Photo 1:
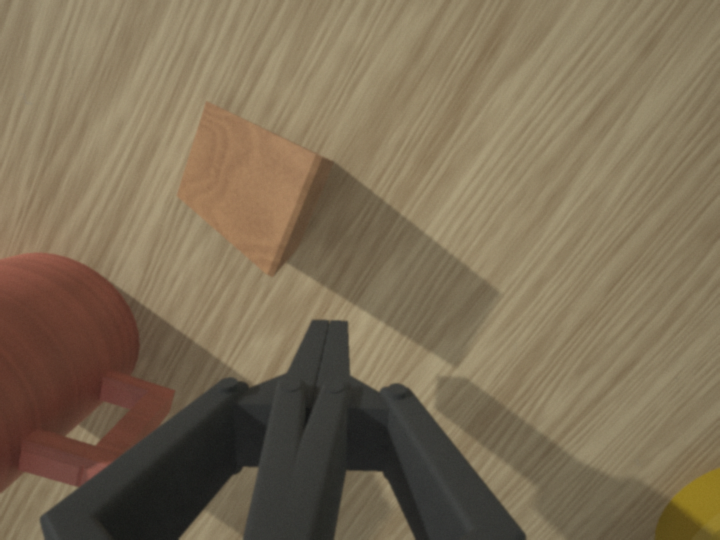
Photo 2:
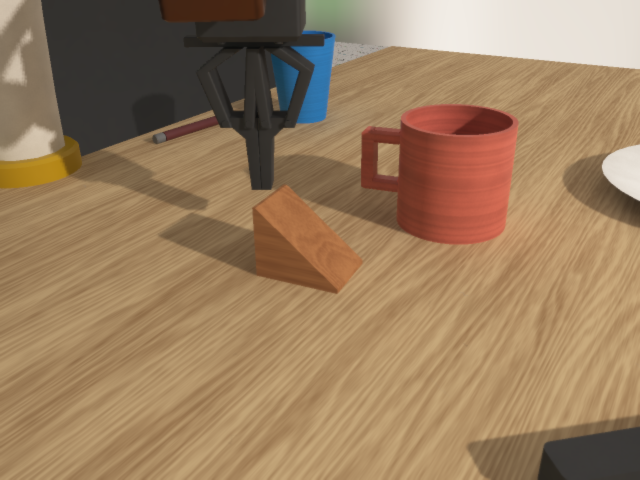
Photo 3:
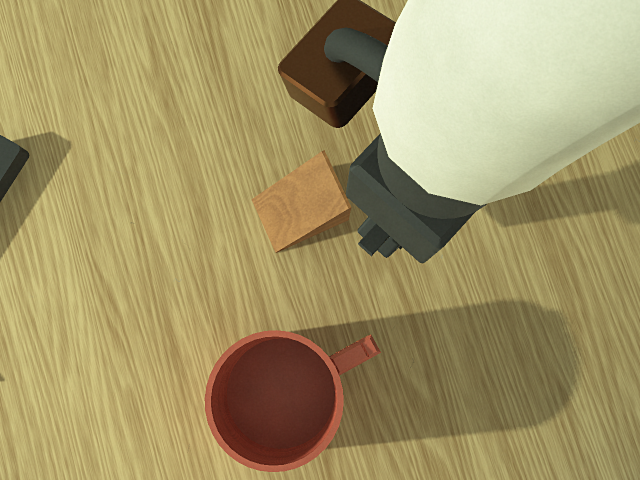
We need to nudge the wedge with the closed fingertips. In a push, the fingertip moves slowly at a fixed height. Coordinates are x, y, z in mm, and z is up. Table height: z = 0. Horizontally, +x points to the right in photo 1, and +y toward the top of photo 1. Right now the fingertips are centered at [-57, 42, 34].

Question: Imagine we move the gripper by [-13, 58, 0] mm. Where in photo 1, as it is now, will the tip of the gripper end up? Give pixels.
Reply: [286, 182]

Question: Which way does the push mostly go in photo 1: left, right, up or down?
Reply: up

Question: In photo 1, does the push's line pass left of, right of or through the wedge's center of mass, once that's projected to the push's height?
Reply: Right of it

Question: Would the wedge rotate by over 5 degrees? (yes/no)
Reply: yes

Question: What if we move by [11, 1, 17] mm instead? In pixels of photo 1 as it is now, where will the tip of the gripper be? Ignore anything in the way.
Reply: [357, 362]
